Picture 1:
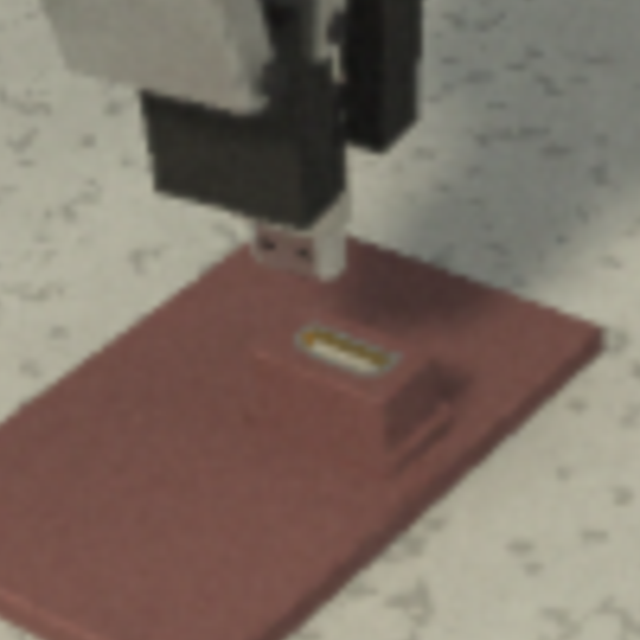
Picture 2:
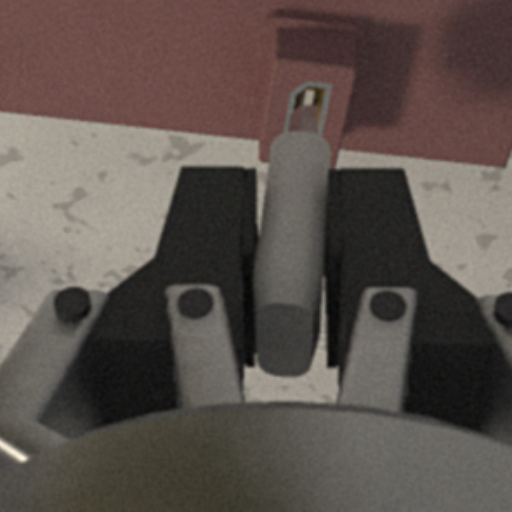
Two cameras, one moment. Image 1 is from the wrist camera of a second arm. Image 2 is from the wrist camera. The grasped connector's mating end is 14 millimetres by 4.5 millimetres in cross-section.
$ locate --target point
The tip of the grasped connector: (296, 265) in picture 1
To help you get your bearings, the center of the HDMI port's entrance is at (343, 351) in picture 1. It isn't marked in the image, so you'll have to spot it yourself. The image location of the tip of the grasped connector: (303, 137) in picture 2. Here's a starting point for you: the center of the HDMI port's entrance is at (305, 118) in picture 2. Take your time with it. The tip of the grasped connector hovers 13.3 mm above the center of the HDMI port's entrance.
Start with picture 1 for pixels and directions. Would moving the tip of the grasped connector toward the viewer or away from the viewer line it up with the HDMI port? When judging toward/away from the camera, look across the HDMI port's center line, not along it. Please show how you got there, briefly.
Picture 1: leading end at (296, 265), HDMI port at (343, 351)
Picture 2: leading end at (303, 137), HDMI port at (305, 118)
Let g be the gap along the axis, d the offset away from picture 1's camera, and s the offset to the right in picture 1
s ≈ -6.1 mm
In picture 1 it looks 12.6 mm out along the axis: 0.82 g + 0.58 d + 0.01 s = 12.6
In picture 2 it looks -0.4 mm across the axis (right is positive): 0.87 d + 0.5 s = -0.4
Solving: g = 13.3 mm, d = 3.0 mm
Final answer: Toward
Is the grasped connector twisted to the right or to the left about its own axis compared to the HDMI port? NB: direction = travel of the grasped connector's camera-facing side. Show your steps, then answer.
Across its leading end, its midline runs from (254, 254) to (339, 276)
Matched to the HDMI port, that would run from (258, 251) to (336, 279)
So it's rolled about 8° to the right
Final answer: Right
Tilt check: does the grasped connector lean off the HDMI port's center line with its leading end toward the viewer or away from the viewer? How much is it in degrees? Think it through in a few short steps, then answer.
If it were straight, the grasped connector would be seen about 57° from end-on
It's seen about 54° from end-on
Its back end leans 57 - 54 = 3° toward the viewer, so its leading end points away from the viewer
Final answer: 3° away
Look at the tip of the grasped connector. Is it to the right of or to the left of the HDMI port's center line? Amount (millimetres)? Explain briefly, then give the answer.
Leading end at (296, 265), HDMI port at (343, 351)
Gap along the axis ≈ 13.3 mm
Pushed straight in, it lands at (301, 341)
Its miss has a component of 41.7 px to the left
Scale that way ≈ 6.87 px/mm
Offset = 41.7 / 6.87 = 6.1 mm
Final answer: 6.1 mm left
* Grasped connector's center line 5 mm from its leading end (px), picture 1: (293, 236)
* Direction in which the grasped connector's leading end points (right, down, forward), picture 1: [0.12, 0.78, 0.62]
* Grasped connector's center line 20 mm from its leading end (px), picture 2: (295, 223)
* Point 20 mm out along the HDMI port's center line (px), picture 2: (306, 196)
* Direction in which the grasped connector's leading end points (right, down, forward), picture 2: [0.09, -0.57, 0.82]
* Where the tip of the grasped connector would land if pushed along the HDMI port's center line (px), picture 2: (303, 87)
